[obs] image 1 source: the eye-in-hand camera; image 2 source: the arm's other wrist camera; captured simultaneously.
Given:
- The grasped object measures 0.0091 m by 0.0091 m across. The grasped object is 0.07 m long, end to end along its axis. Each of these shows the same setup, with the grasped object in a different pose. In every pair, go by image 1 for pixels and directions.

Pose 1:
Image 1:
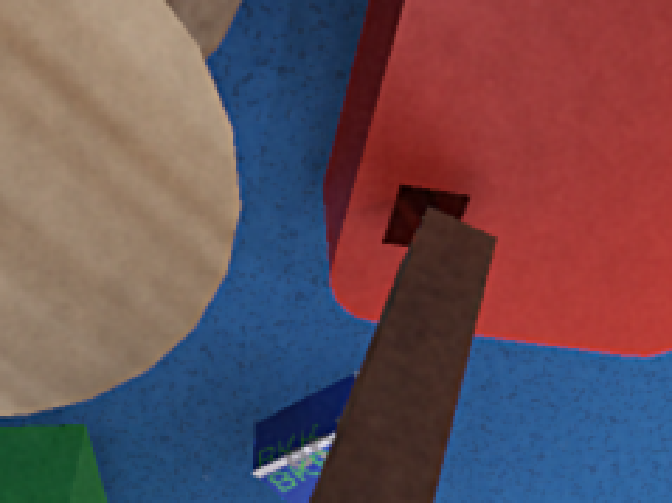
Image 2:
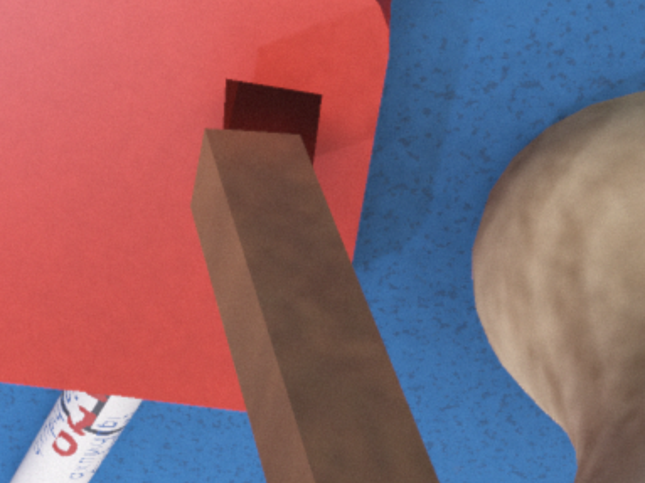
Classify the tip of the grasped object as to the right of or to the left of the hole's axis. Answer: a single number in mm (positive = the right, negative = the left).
+2
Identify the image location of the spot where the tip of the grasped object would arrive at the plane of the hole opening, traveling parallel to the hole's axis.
[440, 218]
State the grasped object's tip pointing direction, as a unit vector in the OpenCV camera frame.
[0.29, -0.59, 0.76]

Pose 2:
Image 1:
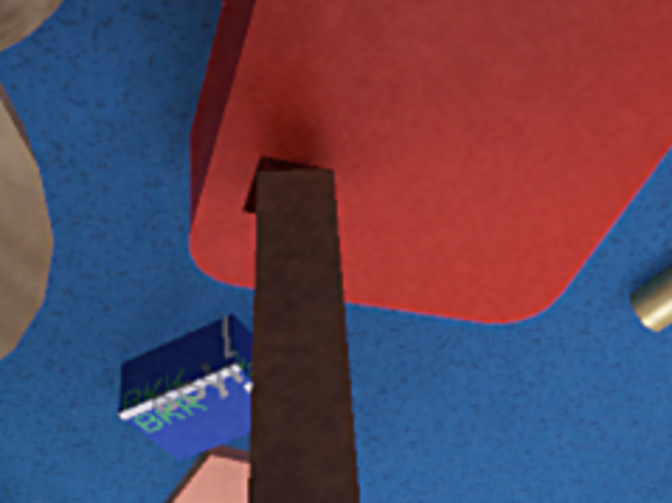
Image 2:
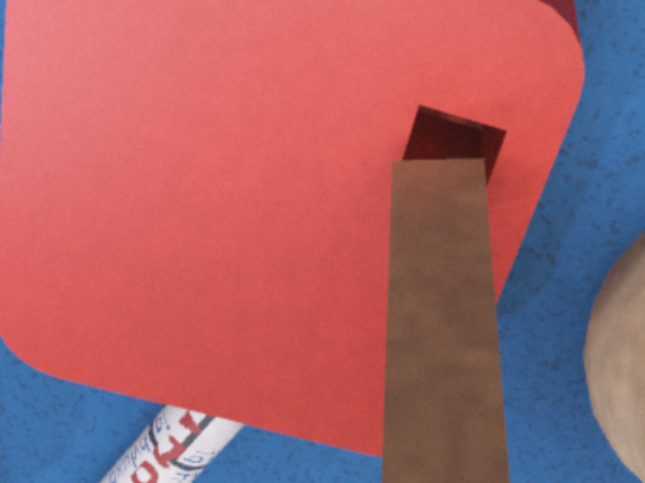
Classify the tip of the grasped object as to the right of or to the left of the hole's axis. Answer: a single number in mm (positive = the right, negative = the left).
+1
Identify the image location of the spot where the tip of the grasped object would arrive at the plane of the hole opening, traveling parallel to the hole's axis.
[294, 177]
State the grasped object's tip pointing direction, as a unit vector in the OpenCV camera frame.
[-0.01, -0.69, 0.72]

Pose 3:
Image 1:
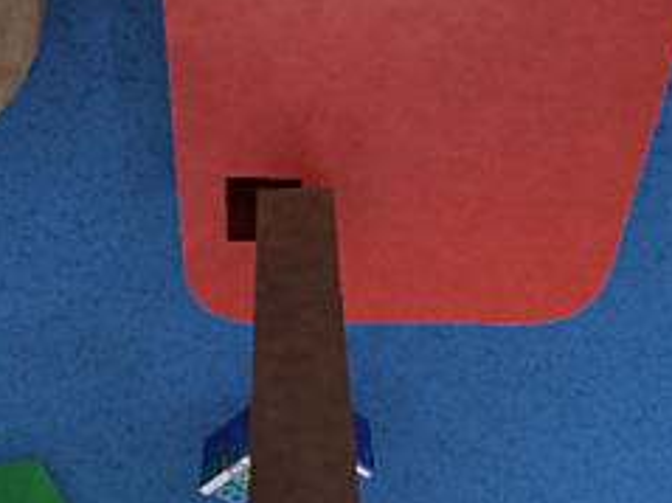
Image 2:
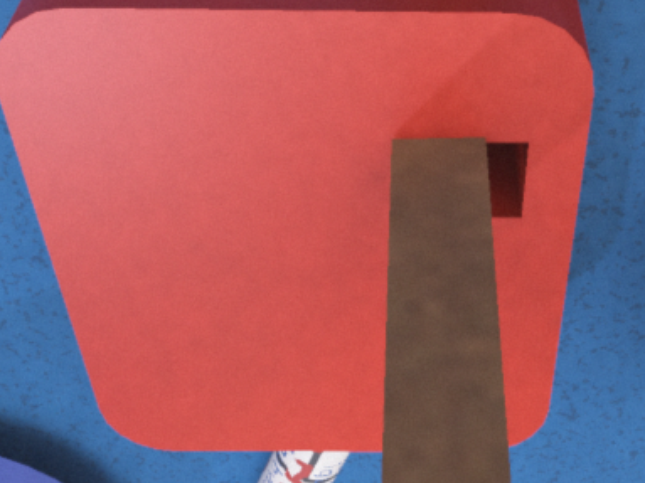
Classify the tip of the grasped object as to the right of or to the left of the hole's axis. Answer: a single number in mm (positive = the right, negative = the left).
+4
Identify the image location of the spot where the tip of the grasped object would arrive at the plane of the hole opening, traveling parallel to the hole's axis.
[296, 217]
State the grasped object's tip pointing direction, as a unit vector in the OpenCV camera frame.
[-0.02, -0.66, 0.75]

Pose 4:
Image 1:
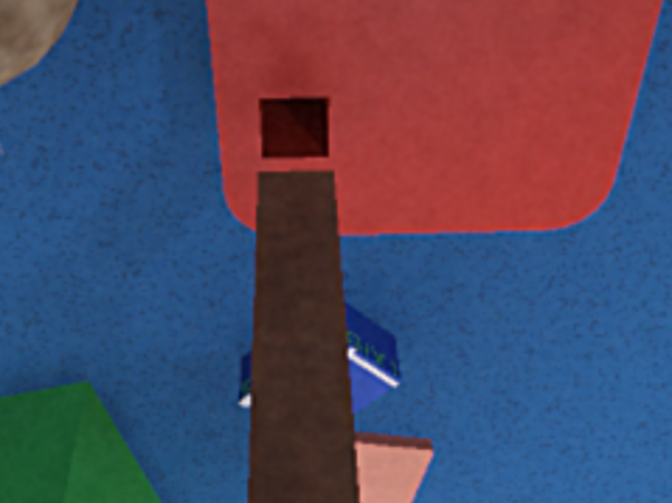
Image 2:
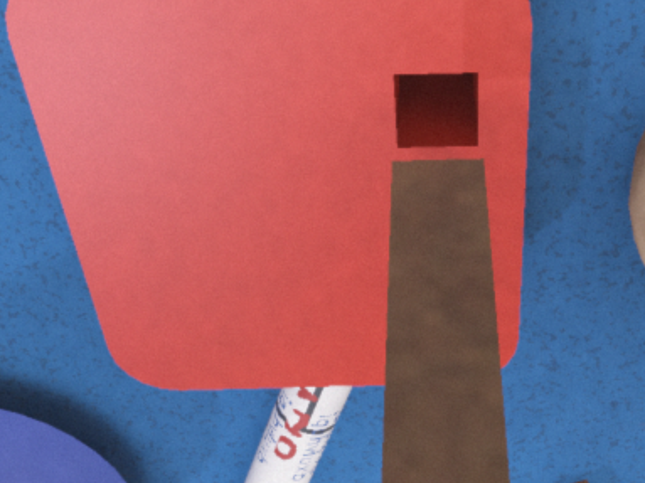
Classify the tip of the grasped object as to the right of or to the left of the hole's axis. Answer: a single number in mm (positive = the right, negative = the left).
0
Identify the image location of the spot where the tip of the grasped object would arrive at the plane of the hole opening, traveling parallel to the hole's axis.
[294, 128]
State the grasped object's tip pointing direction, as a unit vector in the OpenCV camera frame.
[-0.01, -0.69, 0.72]
